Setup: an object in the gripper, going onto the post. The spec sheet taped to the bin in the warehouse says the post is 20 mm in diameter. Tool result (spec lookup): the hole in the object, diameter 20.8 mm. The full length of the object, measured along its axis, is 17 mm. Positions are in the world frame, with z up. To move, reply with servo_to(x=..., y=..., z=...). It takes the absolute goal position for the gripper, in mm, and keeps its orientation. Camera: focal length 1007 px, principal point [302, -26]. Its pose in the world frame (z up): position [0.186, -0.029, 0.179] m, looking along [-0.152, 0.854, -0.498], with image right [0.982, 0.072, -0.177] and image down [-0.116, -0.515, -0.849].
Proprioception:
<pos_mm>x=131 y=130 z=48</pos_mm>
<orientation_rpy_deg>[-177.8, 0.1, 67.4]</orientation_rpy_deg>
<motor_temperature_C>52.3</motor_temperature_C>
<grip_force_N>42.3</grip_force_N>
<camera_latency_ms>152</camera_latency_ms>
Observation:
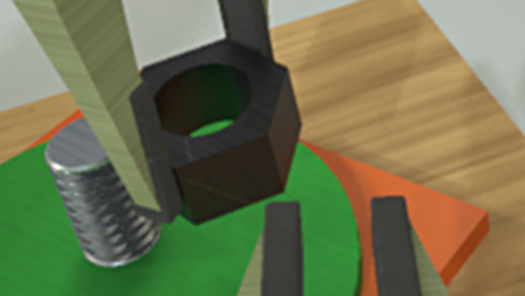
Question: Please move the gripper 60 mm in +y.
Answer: servo_to(x=131, y=190, z=48)
